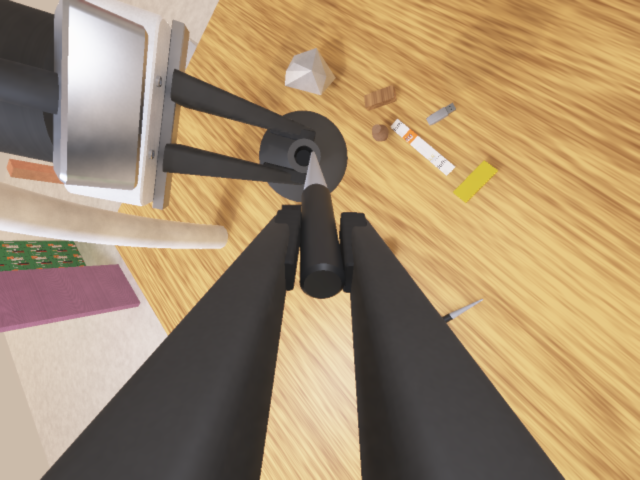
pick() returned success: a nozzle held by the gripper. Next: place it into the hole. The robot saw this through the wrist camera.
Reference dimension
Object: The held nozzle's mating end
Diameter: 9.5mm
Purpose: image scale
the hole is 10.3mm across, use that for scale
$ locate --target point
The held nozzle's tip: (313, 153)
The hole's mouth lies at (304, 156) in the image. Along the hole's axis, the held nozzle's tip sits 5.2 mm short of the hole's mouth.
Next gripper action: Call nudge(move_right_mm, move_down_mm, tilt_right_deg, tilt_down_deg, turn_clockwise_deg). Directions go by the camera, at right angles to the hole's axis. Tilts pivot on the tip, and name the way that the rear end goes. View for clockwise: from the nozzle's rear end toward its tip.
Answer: nudge(-4.4, 1.1, 1, -18, 0)
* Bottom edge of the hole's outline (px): (304, 166)
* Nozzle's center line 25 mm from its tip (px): (314, 171)
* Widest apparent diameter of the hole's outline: 21 px
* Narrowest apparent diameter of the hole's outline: 20 px
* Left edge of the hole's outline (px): (294, 156)
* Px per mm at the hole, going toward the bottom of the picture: 2.0
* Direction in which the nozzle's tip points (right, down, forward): [-0.04, -0.54, 0.84]
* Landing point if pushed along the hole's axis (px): (312, 153)
